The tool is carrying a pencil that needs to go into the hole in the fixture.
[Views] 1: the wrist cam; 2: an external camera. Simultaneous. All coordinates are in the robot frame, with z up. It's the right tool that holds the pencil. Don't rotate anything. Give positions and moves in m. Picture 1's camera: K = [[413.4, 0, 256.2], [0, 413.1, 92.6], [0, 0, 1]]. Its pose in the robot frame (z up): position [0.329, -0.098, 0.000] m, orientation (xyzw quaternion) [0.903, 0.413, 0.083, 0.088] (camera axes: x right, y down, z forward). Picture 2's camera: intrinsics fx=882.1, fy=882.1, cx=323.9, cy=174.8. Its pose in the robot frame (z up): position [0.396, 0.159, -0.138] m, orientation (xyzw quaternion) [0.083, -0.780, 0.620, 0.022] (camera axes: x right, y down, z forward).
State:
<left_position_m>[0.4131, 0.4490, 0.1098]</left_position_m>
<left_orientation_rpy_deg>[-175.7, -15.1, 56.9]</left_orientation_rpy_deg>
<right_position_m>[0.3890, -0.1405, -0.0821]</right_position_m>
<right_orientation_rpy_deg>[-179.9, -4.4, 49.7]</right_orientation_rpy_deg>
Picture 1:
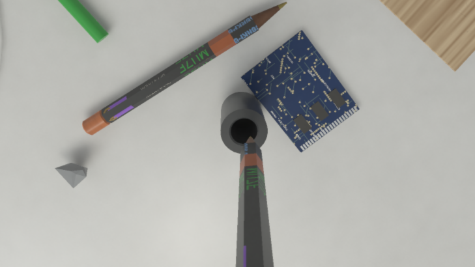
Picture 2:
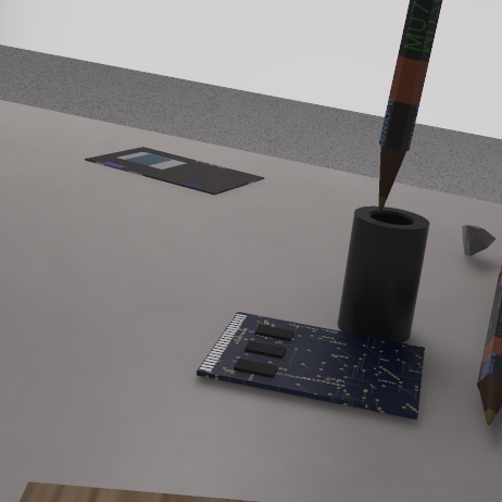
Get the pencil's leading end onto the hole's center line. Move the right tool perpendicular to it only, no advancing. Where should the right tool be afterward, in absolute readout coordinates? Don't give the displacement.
[0.3846, -0.1412, -0.0821]
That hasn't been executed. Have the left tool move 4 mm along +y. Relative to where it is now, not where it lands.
[0.0000, 0.0040, 0.0000]
